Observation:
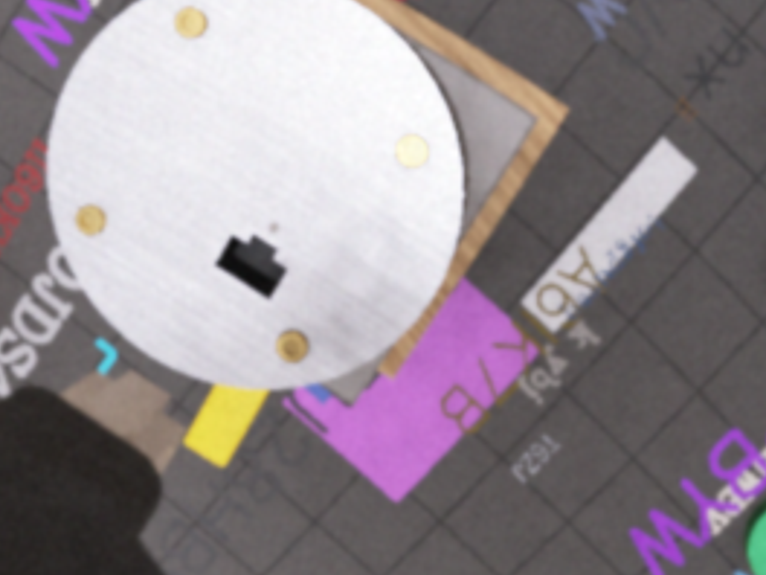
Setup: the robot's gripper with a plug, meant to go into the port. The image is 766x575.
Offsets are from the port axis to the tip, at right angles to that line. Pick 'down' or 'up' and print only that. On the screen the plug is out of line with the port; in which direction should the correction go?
up

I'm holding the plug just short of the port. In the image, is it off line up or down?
down

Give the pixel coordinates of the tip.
(129,422)

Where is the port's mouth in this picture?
(250,267)

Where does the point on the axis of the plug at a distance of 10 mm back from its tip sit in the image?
(92,453)

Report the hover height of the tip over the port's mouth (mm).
84.4 mm

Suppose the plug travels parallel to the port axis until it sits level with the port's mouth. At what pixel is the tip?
(286,288)
